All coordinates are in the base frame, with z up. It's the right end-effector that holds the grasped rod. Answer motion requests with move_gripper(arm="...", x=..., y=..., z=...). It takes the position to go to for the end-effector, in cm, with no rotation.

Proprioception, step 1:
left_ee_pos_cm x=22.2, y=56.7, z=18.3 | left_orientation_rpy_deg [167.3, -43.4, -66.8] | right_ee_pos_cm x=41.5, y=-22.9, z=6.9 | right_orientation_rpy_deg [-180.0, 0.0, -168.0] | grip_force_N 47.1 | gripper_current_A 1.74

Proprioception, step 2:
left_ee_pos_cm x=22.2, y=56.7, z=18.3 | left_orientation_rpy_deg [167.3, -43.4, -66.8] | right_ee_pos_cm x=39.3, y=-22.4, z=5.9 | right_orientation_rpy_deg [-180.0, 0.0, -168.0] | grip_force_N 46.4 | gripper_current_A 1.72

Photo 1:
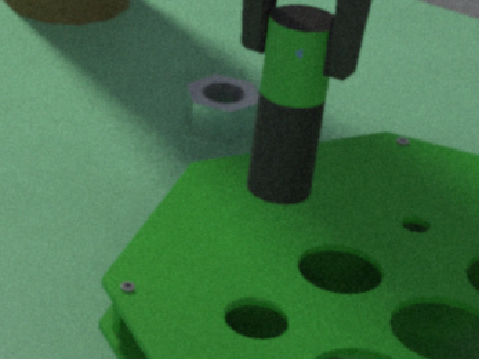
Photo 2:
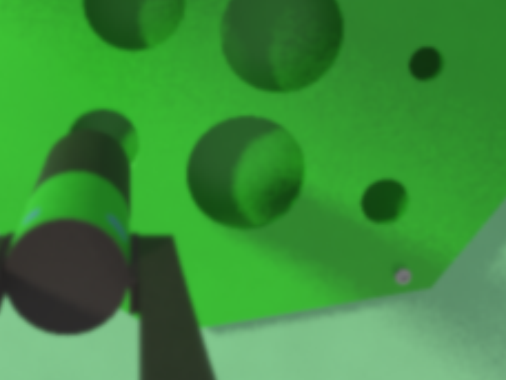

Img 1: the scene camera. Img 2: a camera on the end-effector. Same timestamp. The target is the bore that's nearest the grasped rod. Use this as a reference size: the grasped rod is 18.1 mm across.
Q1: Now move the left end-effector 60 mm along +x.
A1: move_gripper(arm="left", x=28.2, y=56.7, z=18.3)
